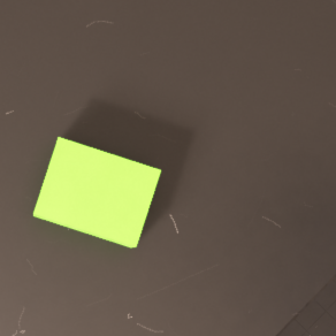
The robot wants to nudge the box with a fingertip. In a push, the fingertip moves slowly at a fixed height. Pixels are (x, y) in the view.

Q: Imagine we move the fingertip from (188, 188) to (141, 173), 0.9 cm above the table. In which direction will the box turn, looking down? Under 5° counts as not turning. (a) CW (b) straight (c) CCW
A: c
